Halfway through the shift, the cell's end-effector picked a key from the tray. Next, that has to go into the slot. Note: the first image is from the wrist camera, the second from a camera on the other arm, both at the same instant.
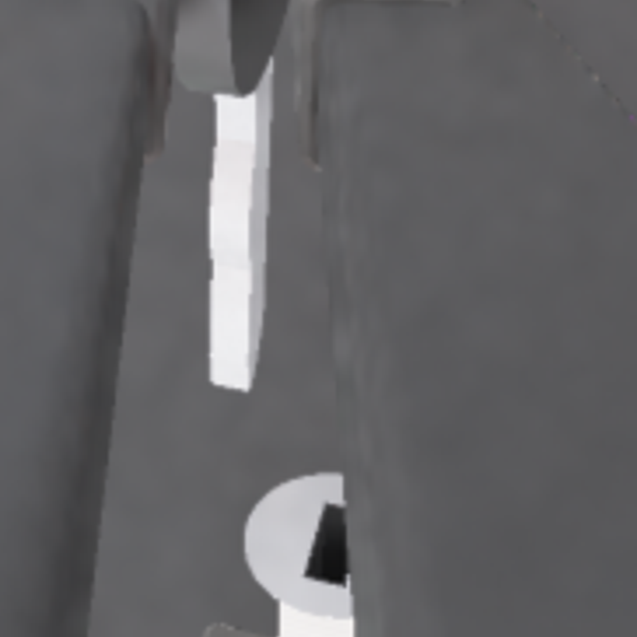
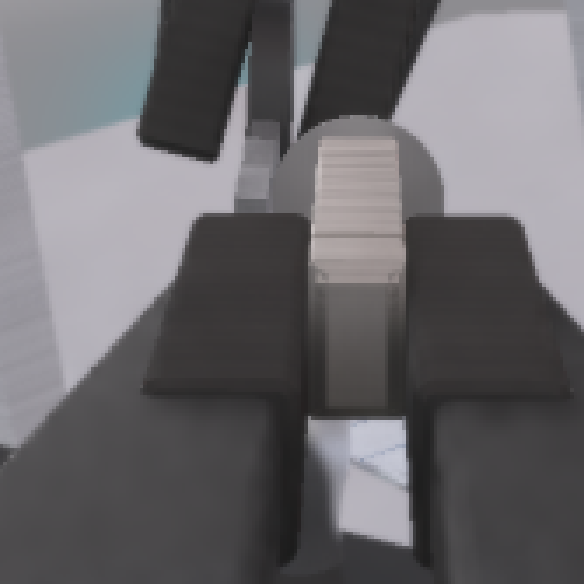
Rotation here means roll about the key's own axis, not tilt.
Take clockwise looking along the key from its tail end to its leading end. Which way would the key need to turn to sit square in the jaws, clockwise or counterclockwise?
Counterclockwise
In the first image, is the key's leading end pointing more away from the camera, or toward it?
Away
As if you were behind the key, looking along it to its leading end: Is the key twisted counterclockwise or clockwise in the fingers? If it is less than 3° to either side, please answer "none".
Clockwise
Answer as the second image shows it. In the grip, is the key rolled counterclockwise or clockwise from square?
Counterclockwise
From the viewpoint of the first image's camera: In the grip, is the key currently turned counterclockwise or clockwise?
Clockwise
